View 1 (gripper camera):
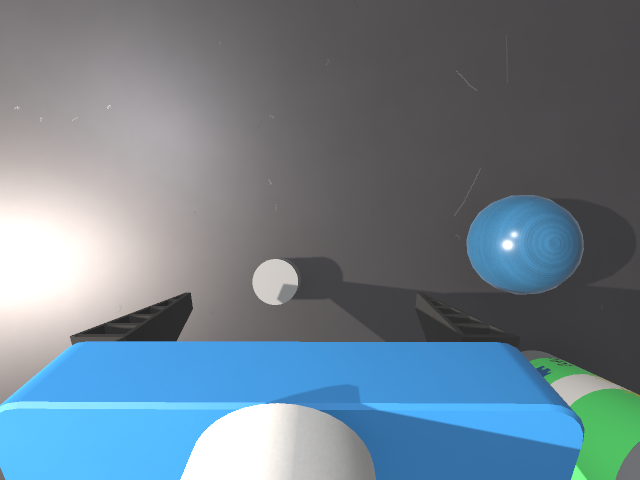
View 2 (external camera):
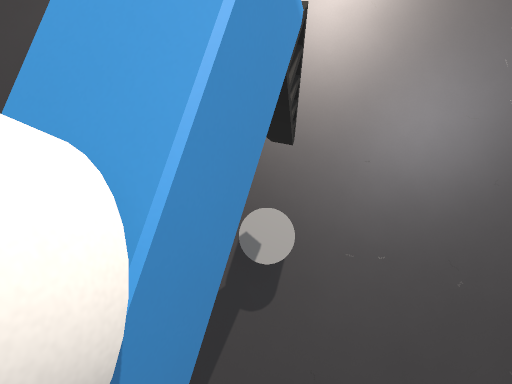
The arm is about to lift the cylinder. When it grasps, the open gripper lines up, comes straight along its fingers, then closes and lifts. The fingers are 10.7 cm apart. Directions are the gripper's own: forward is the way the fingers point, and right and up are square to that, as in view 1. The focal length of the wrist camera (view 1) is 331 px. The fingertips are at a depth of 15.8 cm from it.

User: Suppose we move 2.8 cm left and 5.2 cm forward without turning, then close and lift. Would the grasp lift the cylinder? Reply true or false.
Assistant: true

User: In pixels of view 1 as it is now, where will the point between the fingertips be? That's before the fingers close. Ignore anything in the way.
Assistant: (263, 260)

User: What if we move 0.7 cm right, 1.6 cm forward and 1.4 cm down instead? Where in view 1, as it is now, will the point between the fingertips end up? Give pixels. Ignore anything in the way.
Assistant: (319, 308)
